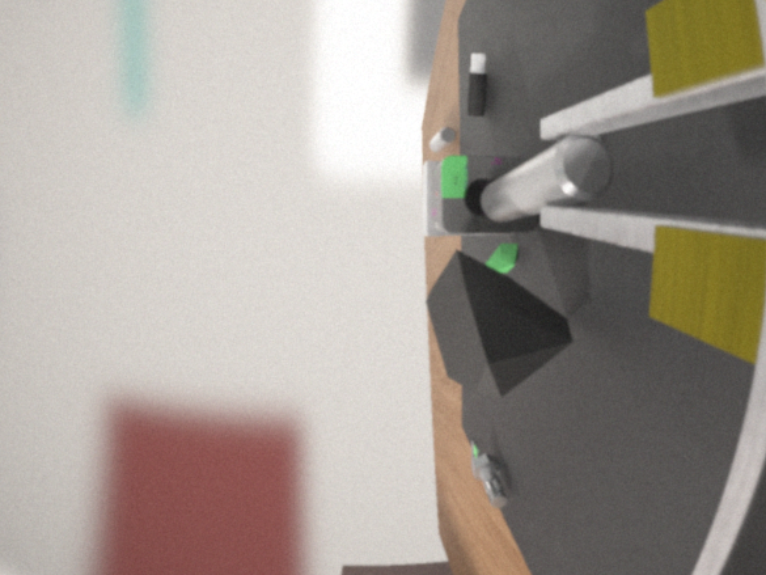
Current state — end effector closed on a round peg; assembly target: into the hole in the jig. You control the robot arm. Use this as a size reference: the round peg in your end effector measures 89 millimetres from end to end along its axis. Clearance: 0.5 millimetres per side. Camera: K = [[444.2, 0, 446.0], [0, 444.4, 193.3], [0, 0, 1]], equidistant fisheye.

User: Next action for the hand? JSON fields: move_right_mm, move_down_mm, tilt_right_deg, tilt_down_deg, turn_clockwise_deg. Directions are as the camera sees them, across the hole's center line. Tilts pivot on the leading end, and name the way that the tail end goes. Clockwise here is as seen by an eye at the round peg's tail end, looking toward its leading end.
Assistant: {"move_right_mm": -3.6, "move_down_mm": -2.9, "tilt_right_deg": 0, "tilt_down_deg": 4, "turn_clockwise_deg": 0}

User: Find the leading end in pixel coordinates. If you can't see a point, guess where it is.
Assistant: (500, 201)

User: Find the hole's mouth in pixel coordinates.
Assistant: (485, 197)

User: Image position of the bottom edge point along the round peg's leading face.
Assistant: (500, 217)

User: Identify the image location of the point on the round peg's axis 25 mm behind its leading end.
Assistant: (516, 195)

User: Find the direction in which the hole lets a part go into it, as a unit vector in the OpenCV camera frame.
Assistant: [-0.15, 0.06, 0.99]

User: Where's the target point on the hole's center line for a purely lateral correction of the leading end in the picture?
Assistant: (492, 195)

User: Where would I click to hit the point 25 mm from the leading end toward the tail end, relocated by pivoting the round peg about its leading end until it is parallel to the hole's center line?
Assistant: (516, 199)

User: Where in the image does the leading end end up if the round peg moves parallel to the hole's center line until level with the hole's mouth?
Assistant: (493, 202)

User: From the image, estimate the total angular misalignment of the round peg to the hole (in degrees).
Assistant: 4°
